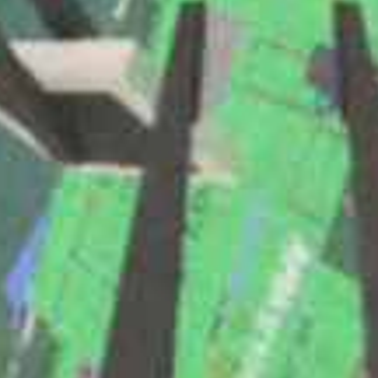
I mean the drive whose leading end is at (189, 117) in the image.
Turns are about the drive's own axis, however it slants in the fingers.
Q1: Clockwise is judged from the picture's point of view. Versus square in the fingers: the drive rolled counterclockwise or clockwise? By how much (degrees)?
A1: 13° counterclockwise
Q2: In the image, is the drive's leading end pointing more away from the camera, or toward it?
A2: toward
